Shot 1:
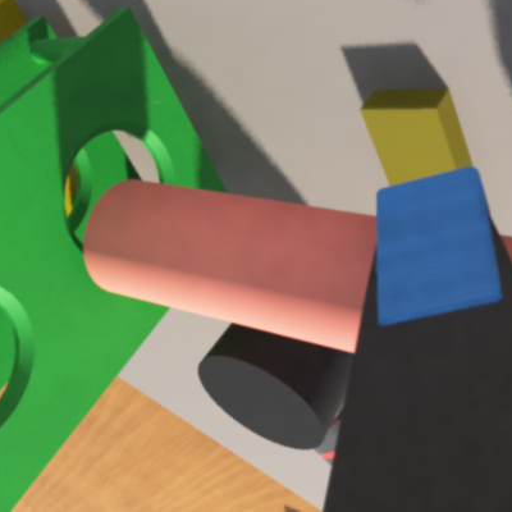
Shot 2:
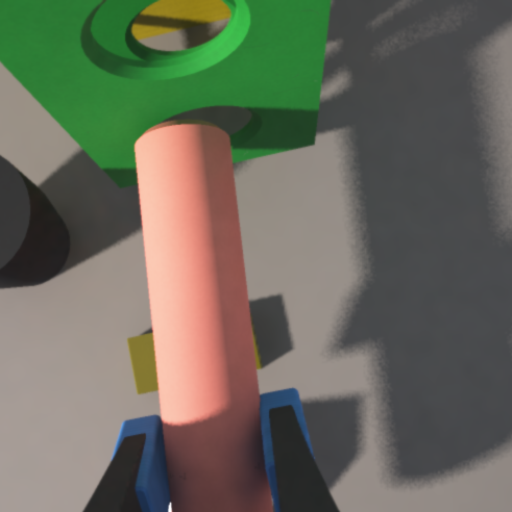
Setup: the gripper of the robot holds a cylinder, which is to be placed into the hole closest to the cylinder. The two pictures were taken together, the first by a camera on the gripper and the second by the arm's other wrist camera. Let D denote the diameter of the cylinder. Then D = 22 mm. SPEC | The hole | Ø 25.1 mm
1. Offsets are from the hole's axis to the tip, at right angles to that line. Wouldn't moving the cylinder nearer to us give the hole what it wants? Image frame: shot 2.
No
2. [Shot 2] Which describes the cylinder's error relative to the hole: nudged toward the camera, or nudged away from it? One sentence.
It's nudged toward the camera.
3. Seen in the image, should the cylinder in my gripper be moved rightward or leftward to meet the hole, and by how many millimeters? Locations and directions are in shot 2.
Rightward, 5 mm
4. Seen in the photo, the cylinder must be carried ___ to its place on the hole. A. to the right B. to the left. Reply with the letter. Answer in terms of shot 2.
A
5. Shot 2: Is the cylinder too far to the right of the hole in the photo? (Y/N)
N
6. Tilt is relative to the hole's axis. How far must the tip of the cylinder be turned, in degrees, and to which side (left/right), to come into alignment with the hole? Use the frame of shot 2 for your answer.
5 degrees, left
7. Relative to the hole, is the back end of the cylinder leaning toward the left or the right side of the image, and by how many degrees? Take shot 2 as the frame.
Toward the left side, 5 degrees
